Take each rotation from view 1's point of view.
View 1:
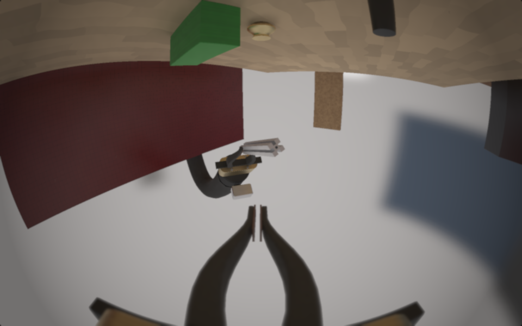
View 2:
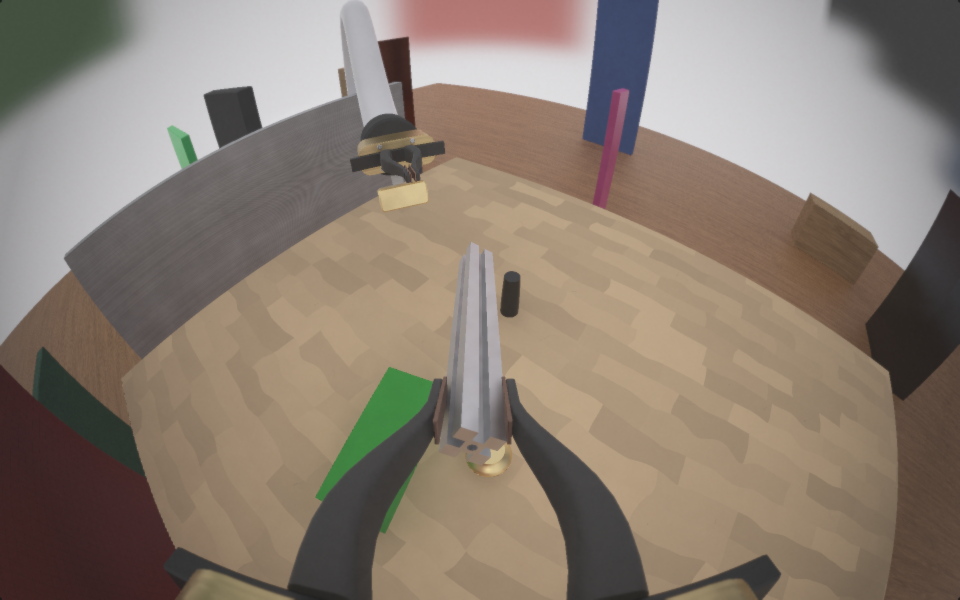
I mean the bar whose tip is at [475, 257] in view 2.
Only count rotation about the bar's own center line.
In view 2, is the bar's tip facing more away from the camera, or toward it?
away
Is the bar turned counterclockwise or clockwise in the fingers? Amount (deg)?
29° counterclockwise
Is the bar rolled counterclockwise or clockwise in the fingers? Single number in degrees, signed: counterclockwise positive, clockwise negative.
29
